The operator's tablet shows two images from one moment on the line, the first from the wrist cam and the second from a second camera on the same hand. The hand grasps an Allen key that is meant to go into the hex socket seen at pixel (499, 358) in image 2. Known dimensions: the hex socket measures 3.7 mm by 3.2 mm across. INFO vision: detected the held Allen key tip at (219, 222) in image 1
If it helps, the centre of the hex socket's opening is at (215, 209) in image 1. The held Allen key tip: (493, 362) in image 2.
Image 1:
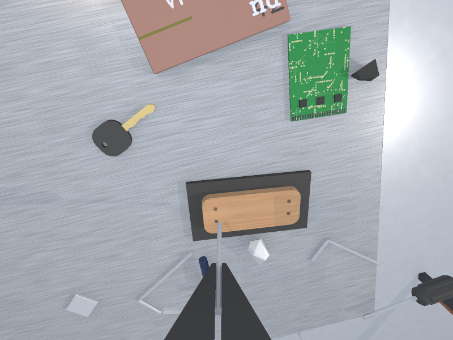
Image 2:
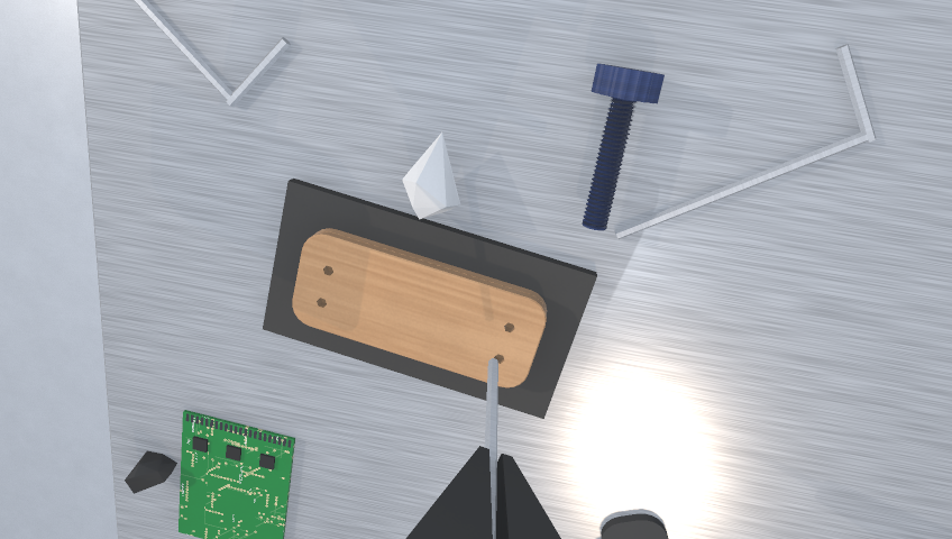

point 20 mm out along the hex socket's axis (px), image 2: (492, 389)

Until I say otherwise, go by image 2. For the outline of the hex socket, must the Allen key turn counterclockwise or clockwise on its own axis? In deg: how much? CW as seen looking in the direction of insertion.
Unclear from this view: probably between 16 deg clockwise and 14 deg counterclockwise. I'd look again from closer, or from another side.
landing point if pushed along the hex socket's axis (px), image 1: (218, 213)
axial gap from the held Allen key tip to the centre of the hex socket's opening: 0.0127 m

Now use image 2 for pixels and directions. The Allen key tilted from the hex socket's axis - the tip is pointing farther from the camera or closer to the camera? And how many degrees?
closer, 1 deg
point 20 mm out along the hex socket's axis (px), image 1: (217, 222)
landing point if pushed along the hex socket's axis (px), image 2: (497, 344)

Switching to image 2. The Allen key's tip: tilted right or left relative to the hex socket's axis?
left

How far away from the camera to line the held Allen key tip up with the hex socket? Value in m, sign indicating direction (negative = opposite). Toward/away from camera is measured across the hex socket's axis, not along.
0.0050

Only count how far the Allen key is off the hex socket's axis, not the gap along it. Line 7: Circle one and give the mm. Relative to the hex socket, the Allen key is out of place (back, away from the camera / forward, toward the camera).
Forward, toward the camera, 5.0 mm
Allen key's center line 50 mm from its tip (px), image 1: (218, 270)
